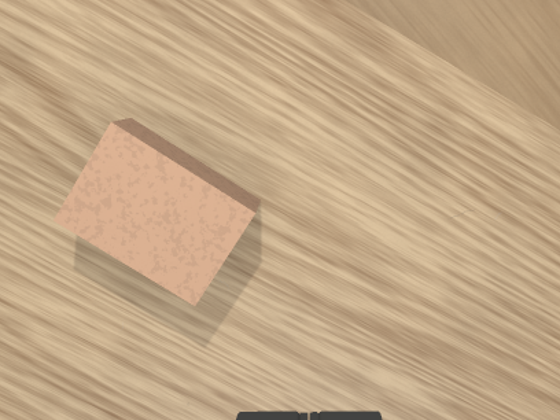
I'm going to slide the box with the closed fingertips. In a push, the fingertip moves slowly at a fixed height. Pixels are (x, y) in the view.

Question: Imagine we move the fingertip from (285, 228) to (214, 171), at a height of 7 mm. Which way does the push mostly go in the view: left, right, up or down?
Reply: left

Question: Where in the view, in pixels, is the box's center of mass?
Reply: (162, 209)

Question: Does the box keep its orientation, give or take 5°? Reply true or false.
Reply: false
